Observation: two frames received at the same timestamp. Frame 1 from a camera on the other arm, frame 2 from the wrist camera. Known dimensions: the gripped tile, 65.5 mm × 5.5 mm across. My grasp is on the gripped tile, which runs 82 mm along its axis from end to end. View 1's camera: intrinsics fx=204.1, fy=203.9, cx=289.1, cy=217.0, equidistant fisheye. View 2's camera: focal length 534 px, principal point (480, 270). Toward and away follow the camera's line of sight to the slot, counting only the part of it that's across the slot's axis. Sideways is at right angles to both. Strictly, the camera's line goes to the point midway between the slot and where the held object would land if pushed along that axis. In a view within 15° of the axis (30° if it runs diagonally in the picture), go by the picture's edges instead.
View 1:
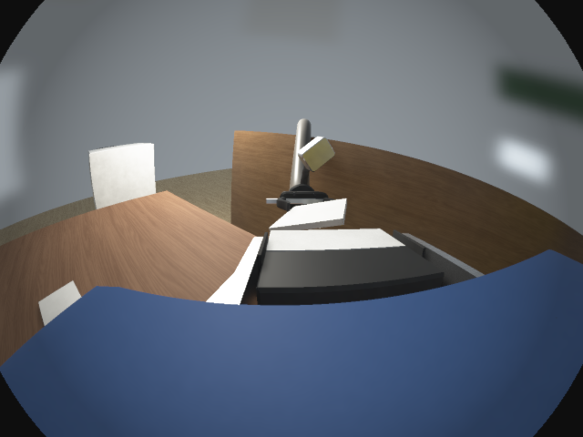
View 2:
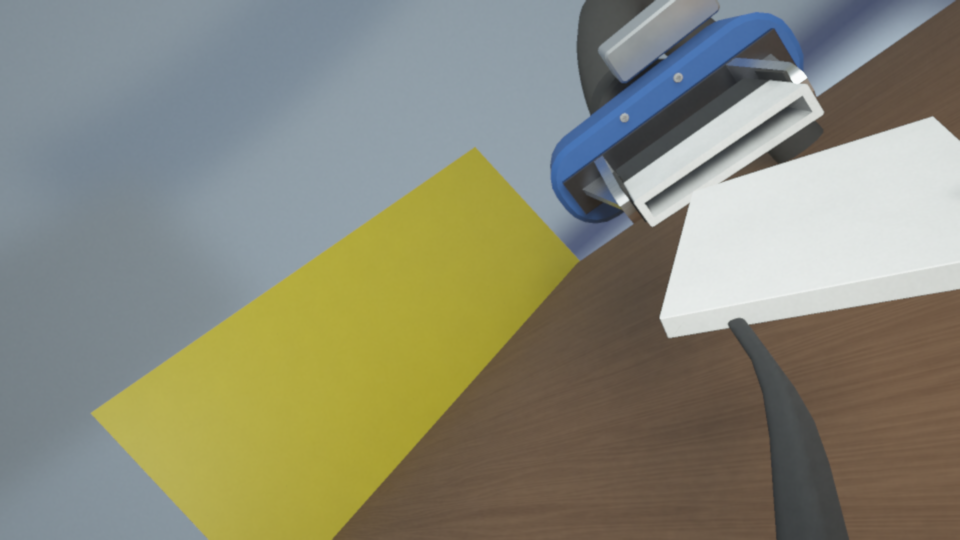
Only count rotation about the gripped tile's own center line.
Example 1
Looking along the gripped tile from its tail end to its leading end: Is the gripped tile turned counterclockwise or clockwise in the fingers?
Clockwise
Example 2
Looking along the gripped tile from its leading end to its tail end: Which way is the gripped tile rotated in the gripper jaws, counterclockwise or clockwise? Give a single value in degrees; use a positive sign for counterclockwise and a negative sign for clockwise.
14
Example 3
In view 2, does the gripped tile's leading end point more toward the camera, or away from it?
Away
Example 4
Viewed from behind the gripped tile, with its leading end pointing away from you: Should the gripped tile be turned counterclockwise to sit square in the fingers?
Yes
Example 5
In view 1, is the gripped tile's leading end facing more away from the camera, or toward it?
Toward
